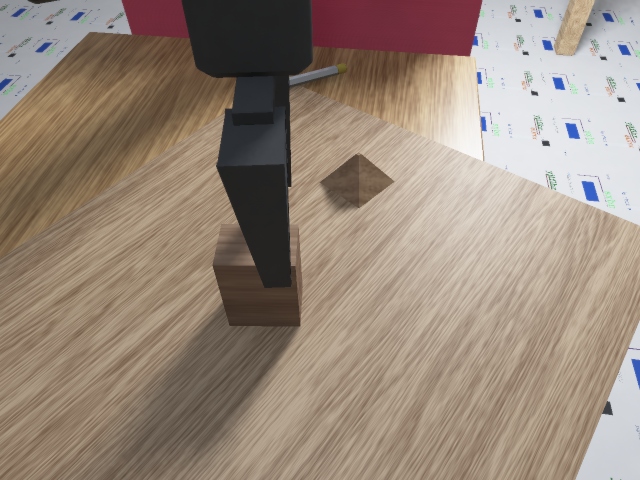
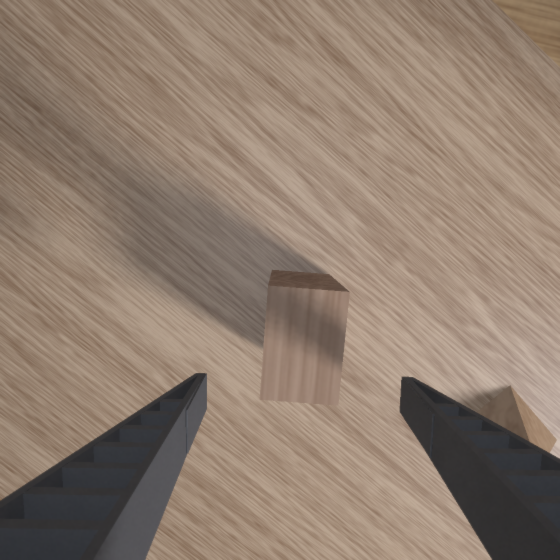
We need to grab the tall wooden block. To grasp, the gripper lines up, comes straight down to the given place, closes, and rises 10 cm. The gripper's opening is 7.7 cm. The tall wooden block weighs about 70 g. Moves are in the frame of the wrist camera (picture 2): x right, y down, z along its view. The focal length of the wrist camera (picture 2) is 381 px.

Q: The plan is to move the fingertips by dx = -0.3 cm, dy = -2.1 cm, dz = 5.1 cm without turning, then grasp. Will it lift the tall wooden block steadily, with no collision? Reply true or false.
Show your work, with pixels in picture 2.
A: Open fingertips: (218, 324) and (363, 326)
Their height above the table: 2.8 cm
Way in: clear.
The fingers overlap it by 4.0 cm from their tips.
Width at the pads: 3.4 cm
Once gripped, the pads press on it head-on.
Weight: about 70 g
Center of mass: (299, 327), 0.1 cm horizontally from the middle of where it's gripped
The pads can hold that.
Answer: true

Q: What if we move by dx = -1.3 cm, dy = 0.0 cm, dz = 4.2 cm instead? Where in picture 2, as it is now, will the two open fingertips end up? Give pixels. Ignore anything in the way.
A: (197, 366) and (349, 369)

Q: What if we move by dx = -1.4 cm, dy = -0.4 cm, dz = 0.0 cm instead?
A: (171, 380) and (364, 383)

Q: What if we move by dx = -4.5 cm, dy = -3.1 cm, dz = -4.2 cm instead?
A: (23, 325) and (291, 330)

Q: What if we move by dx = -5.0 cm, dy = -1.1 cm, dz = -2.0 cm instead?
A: (52, 377) and (274, 380)

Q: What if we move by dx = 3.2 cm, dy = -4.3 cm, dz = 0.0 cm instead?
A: (287, 282) and (480, 285)

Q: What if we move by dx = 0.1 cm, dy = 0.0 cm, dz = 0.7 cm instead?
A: (213, 386) and (398, 389)

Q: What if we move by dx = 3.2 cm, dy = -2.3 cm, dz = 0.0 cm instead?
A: (287, 332) and (480, 336)
